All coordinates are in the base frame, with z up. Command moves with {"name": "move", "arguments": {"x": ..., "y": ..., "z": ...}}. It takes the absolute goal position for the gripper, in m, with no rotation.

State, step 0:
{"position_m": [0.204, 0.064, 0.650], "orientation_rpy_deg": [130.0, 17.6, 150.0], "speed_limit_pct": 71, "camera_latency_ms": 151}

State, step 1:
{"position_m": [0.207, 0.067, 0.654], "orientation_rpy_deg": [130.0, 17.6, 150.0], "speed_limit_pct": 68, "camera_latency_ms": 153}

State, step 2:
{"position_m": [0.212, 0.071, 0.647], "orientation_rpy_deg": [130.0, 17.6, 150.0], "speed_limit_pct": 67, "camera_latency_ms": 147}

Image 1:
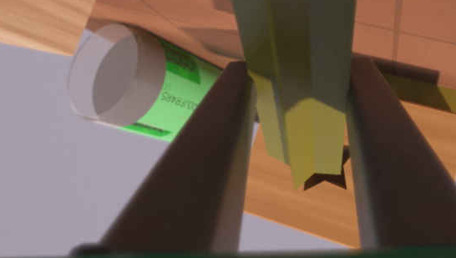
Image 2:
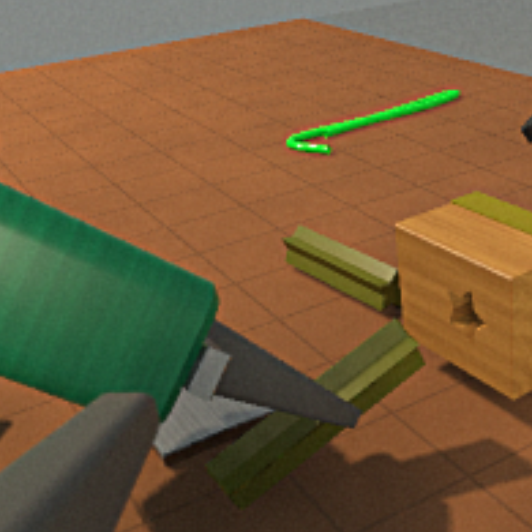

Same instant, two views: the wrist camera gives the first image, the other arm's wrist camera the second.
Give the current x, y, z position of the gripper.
[0.212, 0.071, 0.647]
